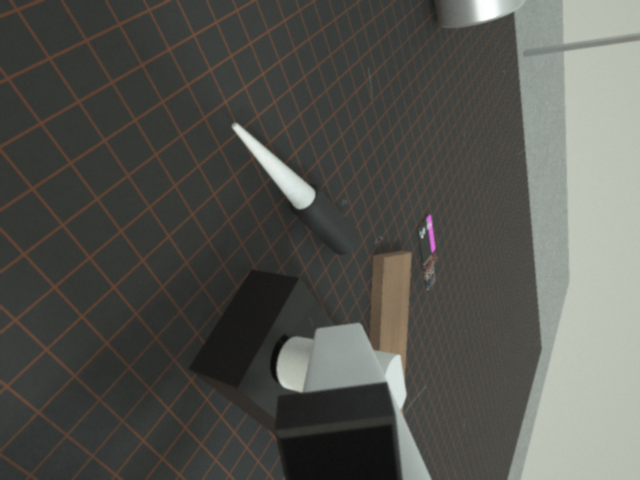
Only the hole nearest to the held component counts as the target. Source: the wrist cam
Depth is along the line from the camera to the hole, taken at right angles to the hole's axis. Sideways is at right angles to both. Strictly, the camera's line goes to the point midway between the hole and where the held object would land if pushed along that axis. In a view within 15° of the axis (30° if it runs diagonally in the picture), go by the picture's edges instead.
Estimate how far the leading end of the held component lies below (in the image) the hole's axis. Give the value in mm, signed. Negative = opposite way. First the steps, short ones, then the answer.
Tip at [293, 362], hole at [287, 357]
Gap along the axis ≈ 0.8 mm
Pushed straight in, it lands at [291, 361]
Its miss has a component of 3.2 px toward the bottom of the picture
Scale that way ≈ 2.79 px/mm
Offset = 3.2 / 2.79 = 1.1 mm
Answer: 1.1
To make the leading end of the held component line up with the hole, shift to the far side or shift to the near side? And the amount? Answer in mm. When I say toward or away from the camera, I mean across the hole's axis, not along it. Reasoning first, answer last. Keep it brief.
Tip at [293, 362], hole at [287, 357]
Gap along the axis ≈ 0.8 mm
Pushed straight in, it lands at [291, 361]
Its miss has a component of 5.4 px to the far side
Scale that way ≈ 1.6 px/mm
Offset = 5.4 / 1.6 = 3.4 mm
Answer: 3.4 mm to the near side
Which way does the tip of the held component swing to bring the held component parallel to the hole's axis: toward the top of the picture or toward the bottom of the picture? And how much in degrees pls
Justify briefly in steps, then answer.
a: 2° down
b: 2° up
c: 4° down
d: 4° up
Tip at [293, 362]
30 mm back along its center line: [363, 377]
If it were straight, that would be at [362, 384]
The difference has a component of 6.5 px toward the top of the picture
At about 3.09 px/mm, that's 6.5 / 3.09 = 2.1 mm
Its tail end leans asin(2.1 / 30) = 4° that way, so its tip points toward the bottom of the picture
Answer: d
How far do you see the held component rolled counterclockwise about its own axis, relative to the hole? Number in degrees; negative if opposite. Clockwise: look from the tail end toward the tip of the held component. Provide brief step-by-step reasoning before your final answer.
Across its tip, its midline runs from [288, 340] to [298, 383]
Matched to the hole, that would run from [281, 350] to [304, 373]
So it's rolled about 29° clockwise
Answer: -29
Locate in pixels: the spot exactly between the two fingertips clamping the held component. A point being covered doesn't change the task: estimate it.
[343, 362]
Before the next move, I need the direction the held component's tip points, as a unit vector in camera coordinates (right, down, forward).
[-0.82, -0.02, 0.57]
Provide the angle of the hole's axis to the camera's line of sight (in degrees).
53
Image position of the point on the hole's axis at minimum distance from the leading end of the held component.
[289, 357]
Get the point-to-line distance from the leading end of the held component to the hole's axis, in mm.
3.6
